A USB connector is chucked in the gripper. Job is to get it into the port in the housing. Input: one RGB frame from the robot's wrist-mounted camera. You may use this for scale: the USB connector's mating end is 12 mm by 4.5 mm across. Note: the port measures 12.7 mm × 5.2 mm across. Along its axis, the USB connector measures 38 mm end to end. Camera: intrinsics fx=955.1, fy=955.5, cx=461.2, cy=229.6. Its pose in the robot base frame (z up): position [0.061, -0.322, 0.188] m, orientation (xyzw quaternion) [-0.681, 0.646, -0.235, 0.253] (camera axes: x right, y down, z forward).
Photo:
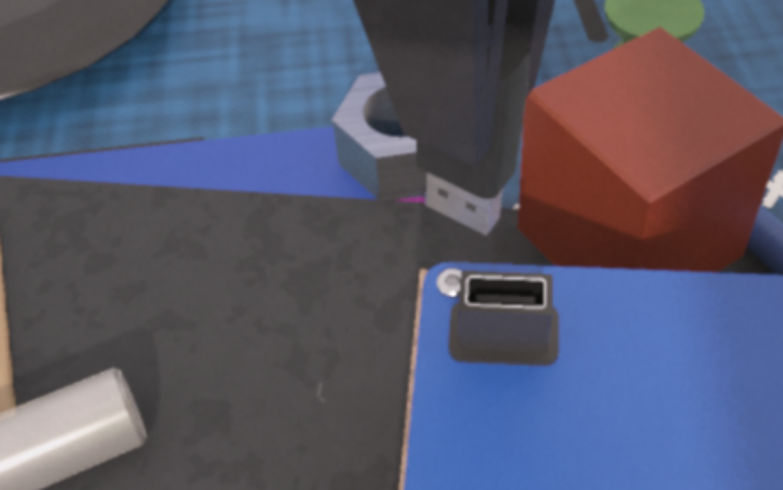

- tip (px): (462, 211)
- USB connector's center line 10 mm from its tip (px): (465, 174)
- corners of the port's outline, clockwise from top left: (468, 277), (544, 280), (544, 307), (466, 303)
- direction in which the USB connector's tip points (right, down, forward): [-0.05, 0.59, 0.81]
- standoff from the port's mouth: 5 mm
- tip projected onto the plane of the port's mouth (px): (462, 229)
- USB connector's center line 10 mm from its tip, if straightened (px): (461, 174)

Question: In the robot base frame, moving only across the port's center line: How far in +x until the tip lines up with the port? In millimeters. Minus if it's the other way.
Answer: -12

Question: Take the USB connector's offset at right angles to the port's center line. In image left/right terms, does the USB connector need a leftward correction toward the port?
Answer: No

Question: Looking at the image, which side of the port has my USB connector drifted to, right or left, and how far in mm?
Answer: Left, 7 mm

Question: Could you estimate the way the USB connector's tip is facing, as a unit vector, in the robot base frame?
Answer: [0.07, 0.06, -1.00]

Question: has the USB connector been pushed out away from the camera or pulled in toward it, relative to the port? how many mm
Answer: pushed out away from the camera, 13 mm

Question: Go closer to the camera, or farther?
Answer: Closer.

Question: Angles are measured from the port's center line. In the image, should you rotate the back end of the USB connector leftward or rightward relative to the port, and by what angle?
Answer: Leftward, 3°

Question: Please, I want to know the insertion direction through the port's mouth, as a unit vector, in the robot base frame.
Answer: [0.08, 0.00, -1.00]

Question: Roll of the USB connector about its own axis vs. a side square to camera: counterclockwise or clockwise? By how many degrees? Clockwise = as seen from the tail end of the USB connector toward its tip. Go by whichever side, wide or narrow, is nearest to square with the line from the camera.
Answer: clockwise, 27°

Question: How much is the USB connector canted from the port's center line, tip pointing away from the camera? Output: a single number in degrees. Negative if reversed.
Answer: 0

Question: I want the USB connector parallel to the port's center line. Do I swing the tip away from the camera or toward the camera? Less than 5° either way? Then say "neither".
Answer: neither

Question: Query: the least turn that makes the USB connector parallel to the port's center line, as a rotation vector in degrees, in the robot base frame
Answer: [-3, 0, 0]

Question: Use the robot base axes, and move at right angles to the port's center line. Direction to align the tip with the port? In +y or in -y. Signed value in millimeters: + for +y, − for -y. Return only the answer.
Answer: -8

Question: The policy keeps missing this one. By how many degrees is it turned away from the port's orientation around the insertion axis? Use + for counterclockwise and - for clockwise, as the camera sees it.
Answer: -27°

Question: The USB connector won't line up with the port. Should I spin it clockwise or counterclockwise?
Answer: Spin it 27° counterclockwise.
